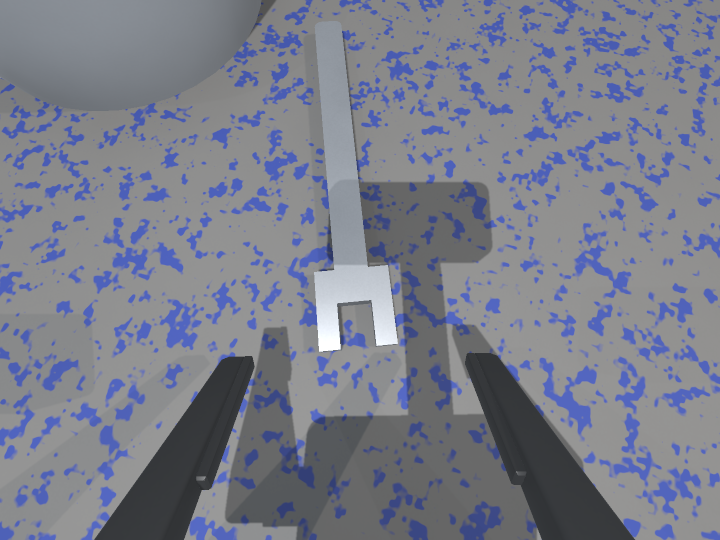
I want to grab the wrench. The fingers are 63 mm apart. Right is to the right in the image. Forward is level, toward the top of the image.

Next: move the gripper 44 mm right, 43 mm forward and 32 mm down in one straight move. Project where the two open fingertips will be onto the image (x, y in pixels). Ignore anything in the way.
(388, 255) and (536, 253)

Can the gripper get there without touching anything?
No
